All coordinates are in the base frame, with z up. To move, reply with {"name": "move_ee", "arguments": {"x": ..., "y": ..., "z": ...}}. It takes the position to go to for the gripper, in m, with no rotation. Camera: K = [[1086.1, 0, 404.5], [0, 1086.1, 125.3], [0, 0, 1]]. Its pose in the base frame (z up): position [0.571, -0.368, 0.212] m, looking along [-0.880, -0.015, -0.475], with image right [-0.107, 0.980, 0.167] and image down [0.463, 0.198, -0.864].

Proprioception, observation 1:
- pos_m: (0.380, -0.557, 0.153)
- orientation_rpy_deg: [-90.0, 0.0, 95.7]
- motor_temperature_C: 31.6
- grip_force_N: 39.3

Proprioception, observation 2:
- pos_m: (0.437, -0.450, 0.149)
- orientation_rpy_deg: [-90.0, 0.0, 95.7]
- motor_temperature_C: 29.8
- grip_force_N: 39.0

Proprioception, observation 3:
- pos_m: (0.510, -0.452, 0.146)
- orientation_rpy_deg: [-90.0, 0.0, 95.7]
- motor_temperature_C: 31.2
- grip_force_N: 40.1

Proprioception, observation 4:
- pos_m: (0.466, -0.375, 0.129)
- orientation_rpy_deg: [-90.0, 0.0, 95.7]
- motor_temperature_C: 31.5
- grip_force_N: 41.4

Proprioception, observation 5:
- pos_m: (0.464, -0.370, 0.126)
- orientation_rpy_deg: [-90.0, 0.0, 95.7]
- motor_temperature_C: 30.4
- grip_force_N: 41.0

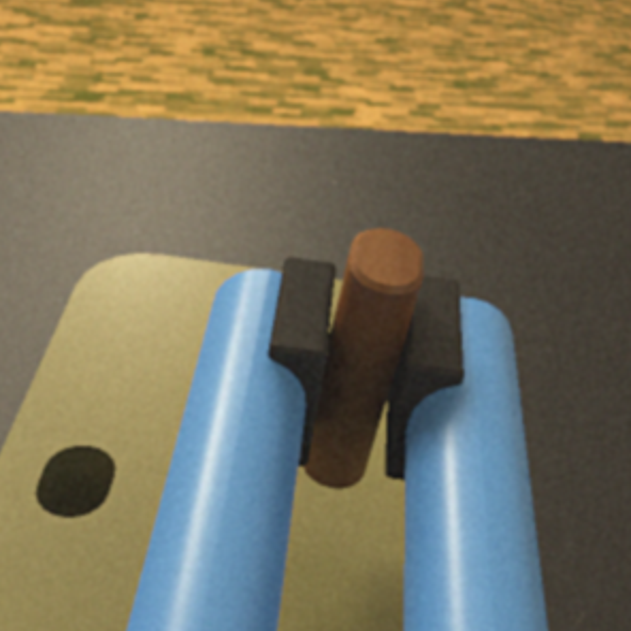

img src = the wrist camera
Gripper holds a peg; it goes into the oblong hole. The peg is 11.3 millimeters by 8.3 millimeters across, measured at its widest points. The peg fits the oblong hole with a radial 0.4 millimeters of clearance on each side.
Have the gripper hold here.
{"name": "move_ee", "arguments": {"x": 0.464, "y": -0.370, "z": 0.126}}
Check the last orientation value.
[-90.0, 0.0, 95.7]
